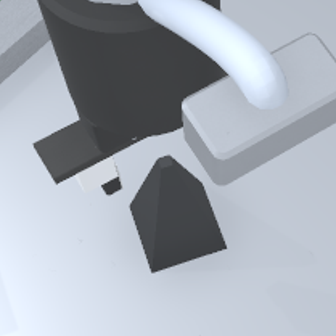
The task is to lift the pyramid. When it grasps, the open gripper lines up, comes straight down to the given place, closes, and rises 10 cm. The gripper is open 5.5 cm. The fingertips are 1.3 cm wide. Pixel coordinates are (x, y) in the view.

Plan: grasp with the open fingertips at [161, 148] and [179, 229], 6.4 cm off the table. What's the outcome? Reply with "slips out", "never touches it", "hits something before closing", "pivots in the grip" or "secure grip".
secure grip
